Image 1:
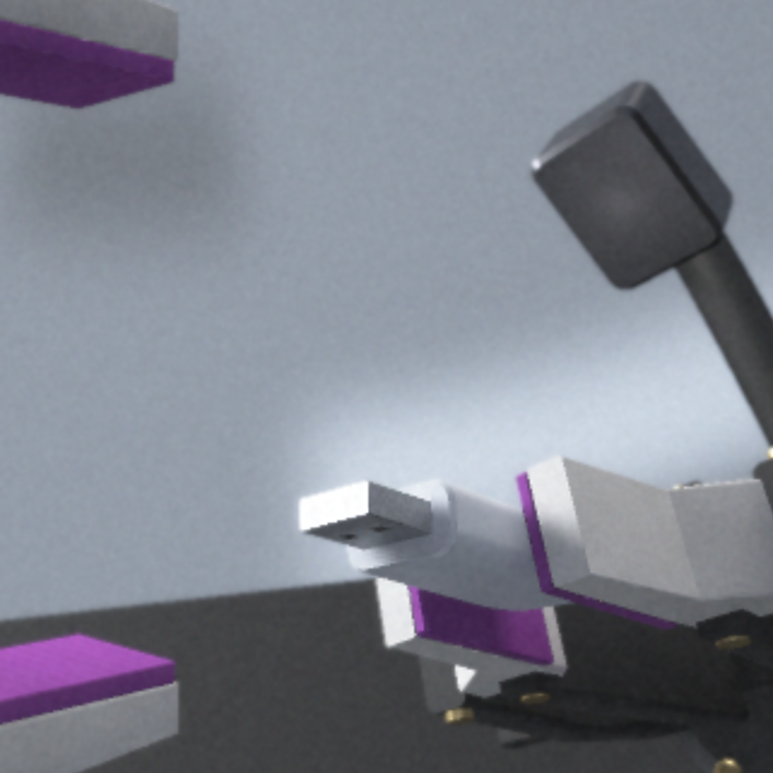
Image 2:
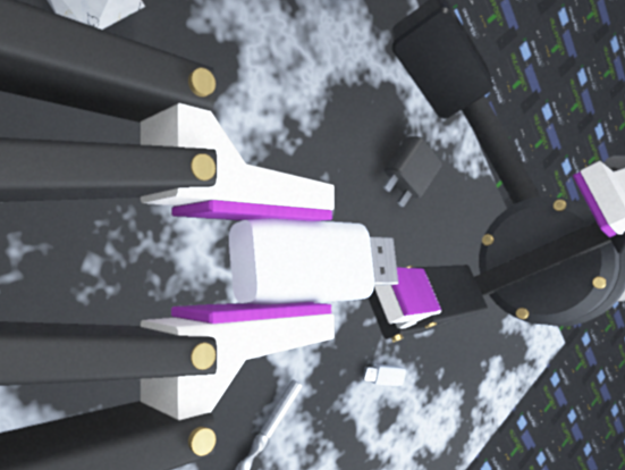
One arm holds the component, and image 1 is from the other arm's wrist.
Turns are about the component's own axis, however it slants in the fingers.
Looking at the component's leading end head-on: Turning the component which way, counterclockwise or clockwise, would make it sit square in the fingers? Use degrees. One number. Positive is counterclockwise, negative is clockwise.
9
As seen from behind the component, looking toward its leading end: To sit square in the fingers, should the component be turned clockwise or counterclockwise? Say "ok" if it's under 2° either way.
clockwise
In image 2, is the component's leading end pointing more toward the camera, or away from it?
away
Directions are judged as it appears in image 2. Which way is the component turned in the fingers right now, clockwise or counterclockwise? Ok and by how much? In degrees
counterclockwise, 9°
